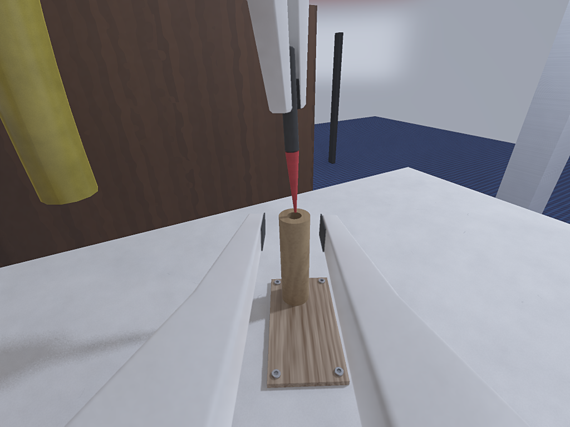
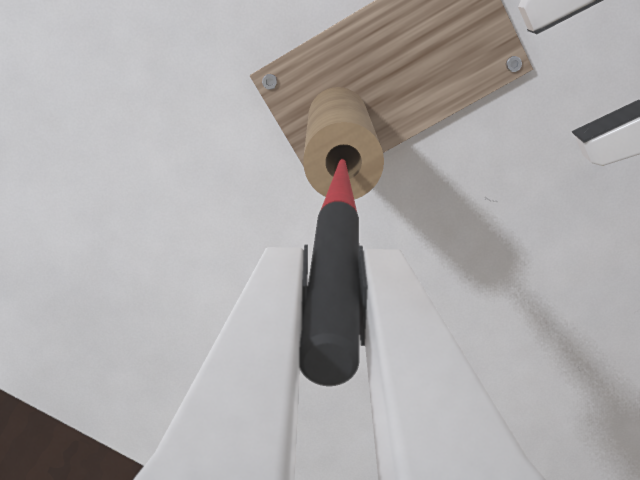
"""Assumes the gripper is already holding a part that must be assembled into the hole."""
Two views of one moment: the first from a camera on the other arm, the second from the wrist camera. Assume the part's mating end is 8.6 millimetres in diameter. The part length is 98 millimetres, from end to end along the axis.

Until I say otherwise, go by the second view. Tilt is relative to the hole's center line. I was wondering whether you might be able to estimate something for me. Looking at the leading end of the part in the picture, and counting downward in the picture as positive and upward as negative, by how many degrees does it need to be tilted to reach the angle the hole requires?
+4°
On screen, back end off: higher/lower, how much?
Lower, 4°
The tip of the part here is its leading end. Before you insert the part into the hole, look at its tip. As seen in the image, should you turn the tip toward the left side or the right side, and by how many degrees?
The left side, 3 degrees
